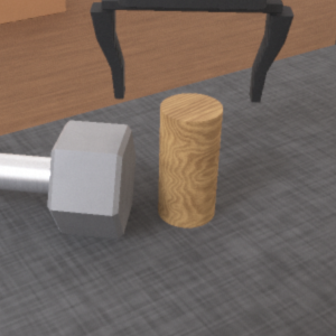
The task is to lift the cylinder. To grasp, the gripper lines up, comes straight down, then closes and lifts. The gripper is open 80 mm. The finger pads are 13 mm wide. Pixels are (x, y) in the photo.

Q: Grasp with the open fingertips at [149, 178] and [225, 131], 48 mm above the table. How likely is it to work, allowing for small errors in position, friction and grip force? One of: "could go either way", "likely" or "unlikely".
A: likely
